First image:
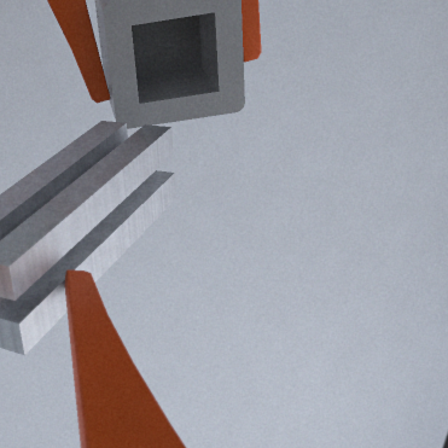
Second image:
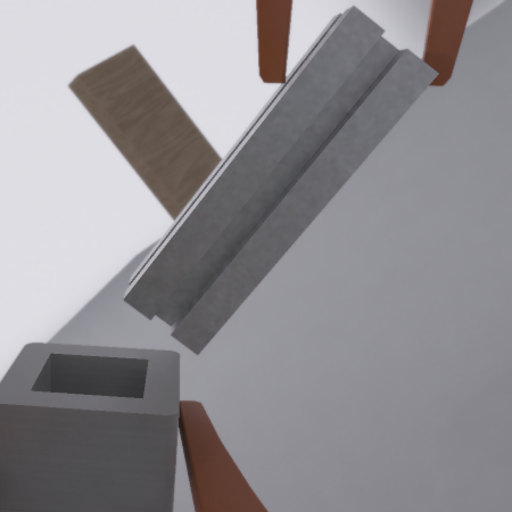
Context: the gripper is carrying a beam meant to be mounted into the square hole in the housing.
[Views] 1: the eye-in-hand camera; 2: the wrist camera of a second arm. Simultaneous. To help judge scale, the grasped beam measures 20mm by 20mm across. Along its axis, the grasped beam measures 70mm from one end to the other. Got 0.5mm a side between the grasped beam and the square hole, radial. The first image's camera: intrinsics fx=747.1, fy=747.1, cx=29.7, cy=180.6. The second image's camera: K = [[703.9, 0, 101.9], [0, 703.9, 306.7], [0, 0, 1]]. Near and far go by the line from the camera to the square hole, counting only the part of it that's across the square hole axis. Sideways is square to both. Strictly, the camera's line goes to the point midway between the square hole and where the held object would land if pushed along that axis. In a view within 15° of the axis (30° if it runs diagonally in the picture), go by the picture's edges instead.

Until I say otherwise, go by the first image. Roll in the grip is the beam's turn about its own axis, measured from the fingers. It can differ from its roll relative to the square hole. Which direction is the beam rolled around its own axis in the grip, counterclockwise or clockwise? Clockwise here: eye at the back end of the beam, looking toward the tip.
counterclockwise
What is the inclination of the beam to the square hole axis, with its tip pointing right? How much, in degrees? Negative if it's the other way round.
32
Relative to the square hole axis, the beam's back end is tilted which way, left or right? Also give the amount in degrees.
left, 32 deg
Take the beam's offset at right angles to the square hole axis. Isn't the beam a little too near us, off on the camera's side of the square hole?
No
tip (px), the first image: (138,159)
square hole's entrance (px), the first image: (176,59)
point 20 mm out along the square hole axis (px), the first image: (192,83)
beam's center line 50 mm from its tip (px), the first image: (33,250)
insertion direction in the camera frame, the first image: [-0.01, -0.43, 0.90]
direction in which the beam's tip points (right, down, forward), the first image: [0.56, -0.41, 0.72]
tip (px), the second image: (162,313)
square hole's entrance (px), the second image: (93,374)
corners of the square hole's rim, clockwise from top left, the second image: (50,353), (148,359), (143,398), (30,390)
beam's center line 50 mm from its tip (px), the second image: (312,130)
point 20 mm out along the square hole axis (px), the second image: (95,275)
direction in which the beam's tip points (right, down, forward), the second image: [-0.58, 0.75, 0.31]
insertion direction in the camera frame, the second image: [-0.03, 0.96, 0.27]
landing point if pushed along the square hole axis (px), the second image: (161,340)
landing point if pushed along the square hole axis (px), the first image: (135,149)
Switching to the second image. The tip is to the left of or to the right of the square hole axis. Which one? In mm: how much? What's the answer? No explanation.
right, 14.1 mm
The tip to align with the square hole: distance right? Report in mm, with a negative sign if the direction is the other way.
-14.1
